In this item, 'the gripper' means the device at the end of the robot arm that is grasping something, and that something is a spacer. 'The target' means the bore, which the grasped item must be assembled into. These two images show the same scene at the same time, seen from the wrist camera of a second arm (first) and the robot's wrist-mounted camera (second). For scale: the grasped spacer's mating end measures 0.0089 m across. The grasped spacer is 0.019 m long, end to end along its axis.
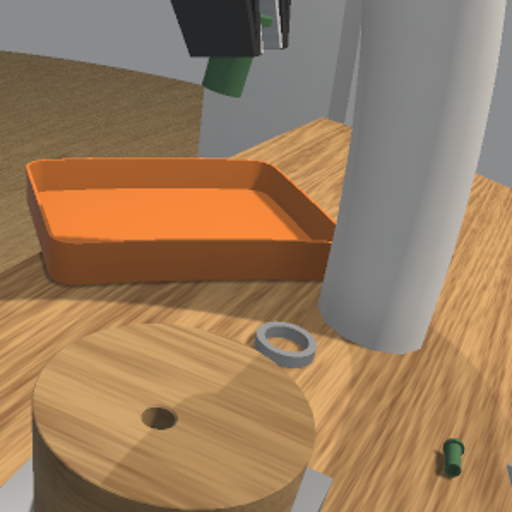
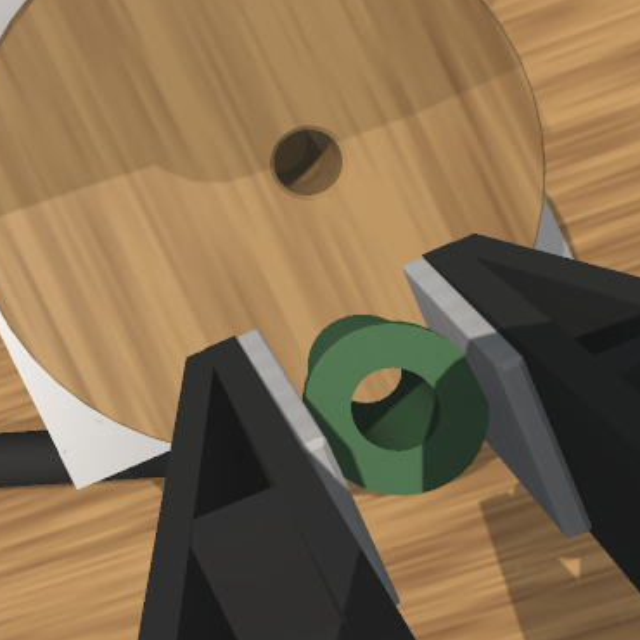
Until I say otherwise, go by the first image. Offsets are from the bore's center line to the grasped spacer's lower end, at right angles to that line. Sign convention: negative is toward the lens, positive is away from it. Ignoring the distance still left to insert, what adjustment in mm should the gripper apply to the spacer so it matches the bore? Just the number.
-13.4
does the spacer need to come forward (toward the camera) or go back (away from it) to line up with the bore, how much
forward, 13.4 mm
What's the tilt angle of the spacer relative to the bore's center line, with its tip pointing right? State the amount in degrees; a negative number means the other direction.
-10
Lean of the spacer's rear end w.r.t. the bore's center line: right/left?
Right
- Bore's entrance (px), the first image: (158, 416)
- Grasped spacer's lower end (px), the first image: (221, 89)
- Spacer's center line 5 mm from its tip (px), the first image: (227, 69)
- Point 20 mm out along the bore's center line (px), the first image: (166, 355)
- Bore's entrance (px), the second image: (309, 163)
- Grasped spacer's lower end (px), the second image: (364, 367)
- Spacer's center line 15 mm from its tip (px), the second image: (387, 398)
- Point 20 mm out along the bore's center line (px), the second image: (342, 183)
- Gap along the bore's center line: 85.2 mm
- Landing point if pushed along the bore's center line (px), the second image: (213, 205)
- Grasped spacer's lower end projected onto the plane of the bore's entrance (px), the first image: (182, 389)
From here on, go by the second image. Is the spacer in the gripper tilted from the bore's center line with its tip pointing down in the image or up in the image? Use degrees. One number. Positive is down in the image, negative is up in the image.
+7
